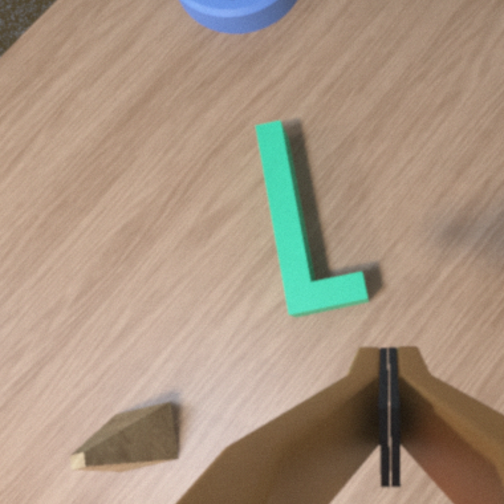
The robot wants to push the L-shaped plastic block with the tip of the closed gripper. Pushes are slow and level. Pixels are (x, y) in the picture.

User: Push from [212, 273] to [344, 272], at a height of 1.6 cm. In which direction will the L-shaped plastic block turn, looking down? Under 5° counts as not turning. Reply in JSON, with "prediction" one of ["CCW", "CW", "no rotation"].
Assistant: {"prediction": "CCW"}
